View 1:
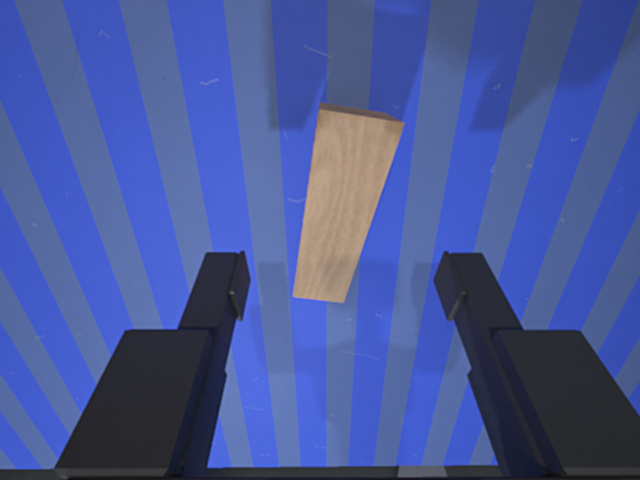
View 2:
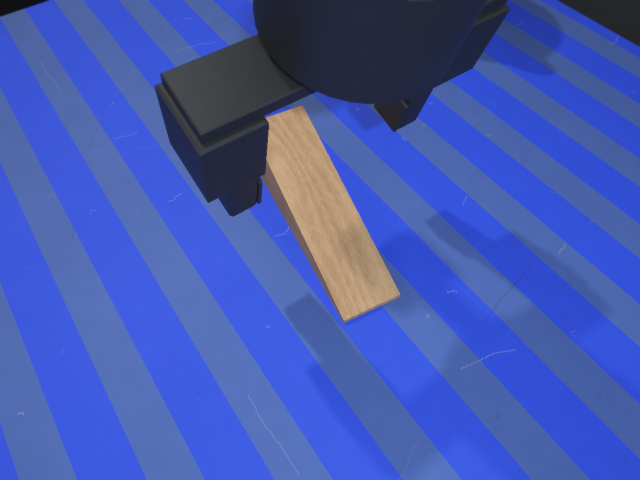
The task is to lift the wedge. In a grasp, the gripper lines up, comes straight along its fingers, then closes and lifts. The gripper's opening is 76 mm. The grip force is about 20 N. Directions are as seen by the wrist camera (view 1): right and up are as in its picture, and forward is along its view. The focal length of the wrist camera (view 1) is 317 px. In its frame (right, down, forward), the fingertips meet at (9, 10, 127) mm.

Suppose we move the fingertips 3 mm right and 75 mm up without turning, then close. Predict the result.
A finger catches its edge, and pushes it aside.

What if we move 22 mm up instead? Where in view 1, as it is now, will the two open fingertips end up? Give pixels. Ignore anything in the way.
(248, 209) and (437, 210)

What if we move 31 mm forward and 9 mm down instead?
(262, 278) and (414, 278)
